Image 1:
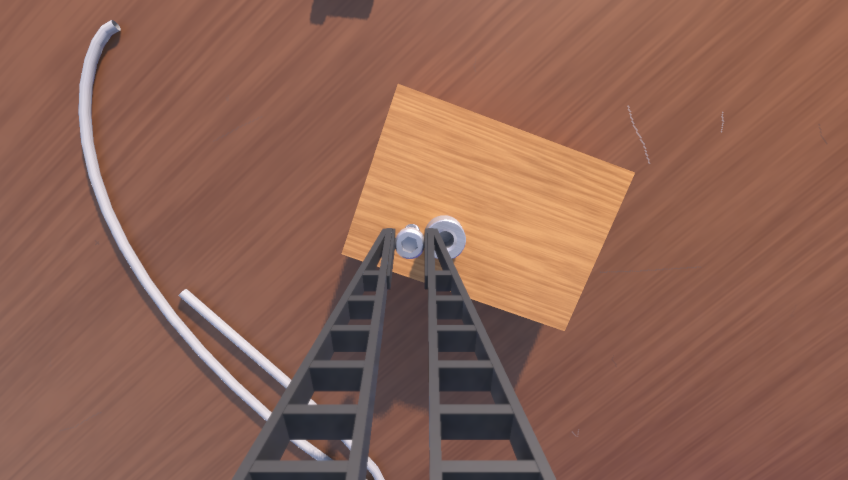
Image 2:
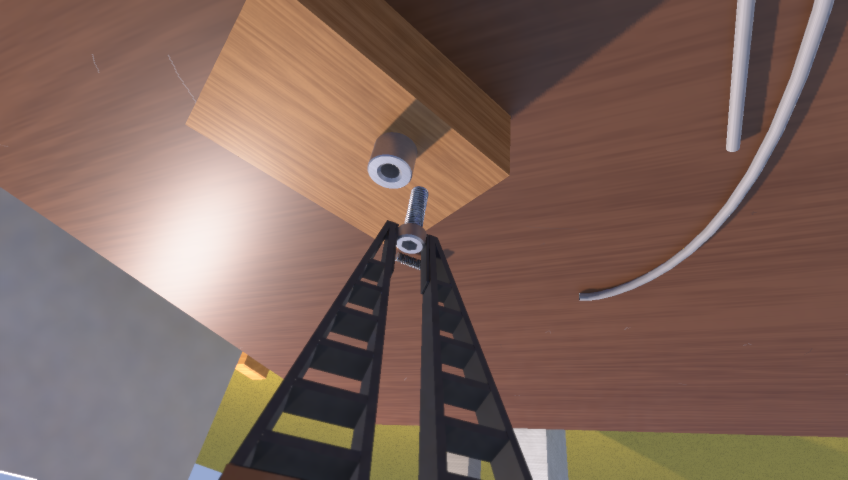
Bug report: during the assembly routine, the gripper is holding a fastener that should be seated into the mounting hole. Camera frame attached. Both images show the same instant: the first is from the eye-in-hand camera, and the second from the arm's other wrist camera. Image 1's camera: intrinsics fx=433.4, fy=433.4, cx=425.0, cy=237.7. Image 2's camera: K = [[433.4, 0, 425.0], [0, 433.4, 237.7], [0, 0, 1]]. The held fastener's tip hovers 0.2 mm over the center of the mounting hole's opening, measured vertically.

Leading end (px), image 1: [411, 231]
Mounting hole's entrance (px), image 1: [445, 240]
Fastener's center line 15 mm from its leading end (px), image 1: [410, 239]
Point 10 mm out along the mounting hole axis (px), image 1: [446, 246]
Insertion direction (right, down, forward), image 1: [0.00, -0.19, 0.98]
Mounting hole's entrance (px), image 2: [389, 173]
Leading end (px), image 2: [420, 191]
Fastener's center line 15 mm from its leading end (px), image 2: [413, 225]
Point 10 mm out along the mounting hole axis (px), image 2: [383, 194]
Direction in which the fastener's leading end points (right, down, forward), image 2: [0.13, -0.77, 0.62]
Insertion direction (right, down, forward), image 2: [0.13, -0.77, 0.62]
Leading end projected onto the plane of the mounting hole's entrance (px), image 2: [420, 191]
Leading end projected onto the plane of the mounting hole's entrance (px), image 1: [411, 231]
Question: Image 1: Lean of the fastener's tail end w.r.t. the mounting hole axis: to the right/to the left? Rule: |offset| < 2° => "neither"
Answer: neither
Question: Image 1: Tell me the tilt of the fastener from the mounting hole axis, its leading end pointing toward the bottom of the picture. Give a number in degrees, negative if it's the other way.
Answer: 0
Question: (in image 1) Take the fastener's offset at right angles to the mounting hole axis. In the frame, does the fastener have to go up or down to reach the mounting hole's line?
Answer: It has to go down in the frame.
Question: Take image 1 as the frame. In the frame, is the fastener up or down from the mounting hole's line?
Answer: It's up from the line in the frame.
